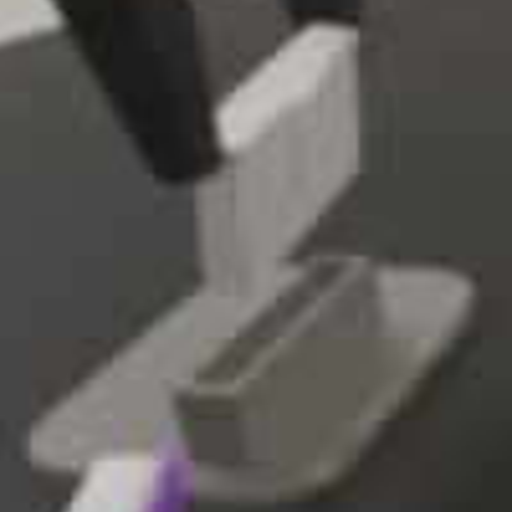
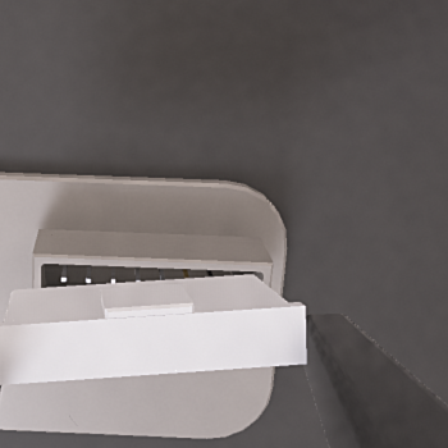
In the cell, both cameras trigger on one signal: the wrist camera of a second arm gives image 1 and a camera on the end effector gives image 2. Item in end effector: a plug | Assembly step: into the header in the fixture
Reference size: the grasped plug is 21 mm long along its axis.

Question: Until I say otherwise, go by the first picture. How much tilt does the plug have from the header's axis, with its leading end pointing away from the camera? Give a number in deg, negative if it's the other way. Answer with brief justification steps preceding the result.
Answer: If it were straight, the plug would be seen about 70° from end-on
It's seen about 60° from end-on
Its tail end leans 70 - 60 = 10° toward the camera, so its leading end points away from the camera
Answer: 10
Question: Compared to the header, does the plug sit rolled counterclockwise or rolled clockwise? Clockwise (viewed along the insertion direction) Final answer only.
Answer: Counterclockwise
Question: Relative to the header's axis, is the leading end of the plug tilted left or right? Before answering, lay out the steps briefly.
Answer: Leading end at [287, 223]
20 mm back along its center line: [279, 87]
If it were straight, that would be at [254, 82]
The difference has a component of 22.4 px right
At about 7.8 px/mm, that's 22.4 / 7.8 = 2.9 mm
Its tail end leans asin(2.9 / 20) = 8° that way, so its leading end points left
Answer: Left
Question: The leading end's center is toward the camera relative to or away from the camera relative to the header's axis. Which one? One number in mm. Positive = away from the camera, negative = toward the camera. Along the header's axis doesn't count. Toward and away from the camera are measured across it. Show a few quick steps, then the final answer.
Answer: The first picture: leading end at [287, 223], header at [276, 318]
The second picture: leading end at [135, 303], header at [151, 286]
Let g be the gap along the axis, d the offset away from the first picture's camera, and s the offset to the right in the first picture
s ≈ 4.4 mm
In the first picture it looks 12.0 mm out along the axis: 0.91 g + 0.41 d - 0.01 s = 12.0
In the second picture it looks -2.6 mm across the axis (right is positive): -0.89 d - 0.45 s = -2.6
Solving: g = 12.9 mm, d = 0.7 mm
Answer: 0.7
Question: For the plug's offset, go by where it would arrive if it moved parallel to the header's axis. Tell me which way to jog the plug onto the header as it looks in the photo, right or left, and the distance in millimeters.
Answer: Left, 4.4 millimeters
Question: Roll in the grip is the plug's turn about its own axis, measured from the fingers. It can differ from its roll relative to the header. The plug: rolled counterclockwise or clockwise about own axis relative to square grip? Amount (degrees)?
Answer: Counterclockwise, 1 degree
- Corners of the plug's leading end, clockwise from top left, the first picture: [317, 160], [359, 166], [252, 299], [203, 289]
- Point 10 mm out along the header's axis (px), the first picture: [260, 252]
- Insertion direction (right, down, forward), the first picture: [0.19, 0.90, 0.38]
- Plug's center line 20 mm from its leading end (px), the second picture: [151, 343]
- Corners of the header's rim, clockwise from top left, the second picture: [40, 263], [264, 271], [260, 310], [40, 301]
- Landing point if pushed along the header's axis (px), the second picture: [132, 268]
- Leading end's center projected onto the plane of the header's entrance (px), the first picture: [307, 308]
